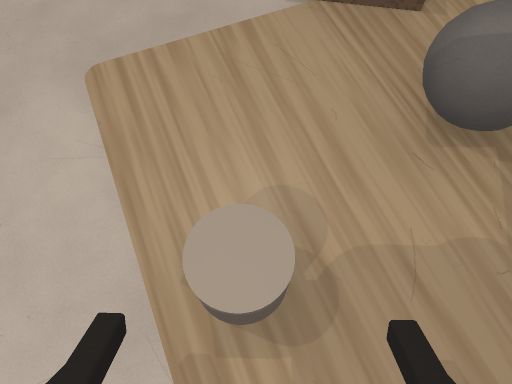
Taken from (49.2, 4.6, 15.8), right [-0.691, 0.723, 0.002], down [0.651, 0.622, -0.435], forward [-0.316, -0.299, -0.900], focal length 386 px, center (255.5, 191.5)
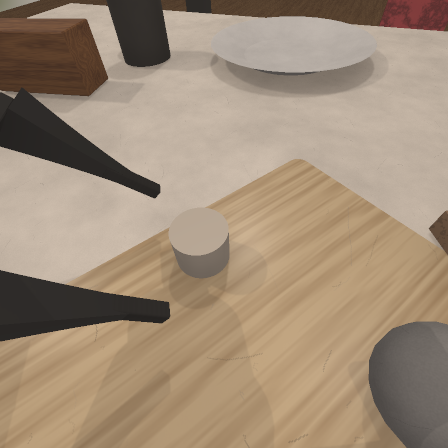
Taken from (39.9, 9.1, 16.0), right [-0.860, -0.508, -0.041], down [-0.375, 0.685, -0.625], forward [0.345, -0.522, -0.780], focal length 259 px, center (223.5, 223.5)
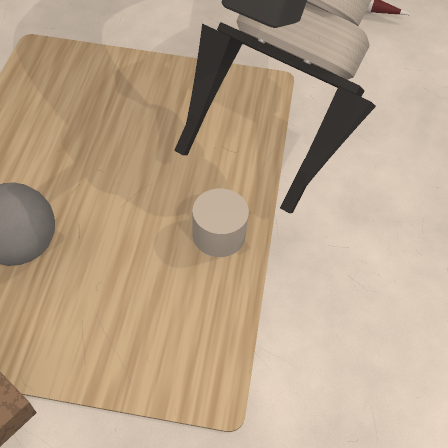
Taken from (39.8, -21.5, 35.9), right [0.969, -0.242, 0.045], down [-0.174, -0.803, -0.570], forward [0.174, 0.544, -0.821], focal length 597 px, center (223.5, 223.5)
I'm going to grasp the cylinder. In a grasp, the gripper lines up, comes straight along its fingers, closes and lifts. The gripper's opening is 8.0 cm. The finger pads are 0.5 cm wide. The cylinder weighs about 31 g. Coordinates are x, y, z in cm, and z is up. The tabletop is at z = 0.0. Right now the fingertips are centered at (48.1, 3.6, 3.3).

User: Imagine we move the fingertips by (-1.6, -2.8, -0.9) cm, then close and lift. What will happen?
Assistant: It's held firmly, and lifts cleanly.

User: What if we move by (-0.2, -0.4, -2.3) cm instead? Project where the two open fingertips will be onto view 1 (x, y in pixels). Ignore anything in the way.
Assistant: (143, 321) and (361, 326)

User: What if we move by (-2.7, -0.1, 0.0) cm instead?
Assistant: (189, 260) and (432, 265)
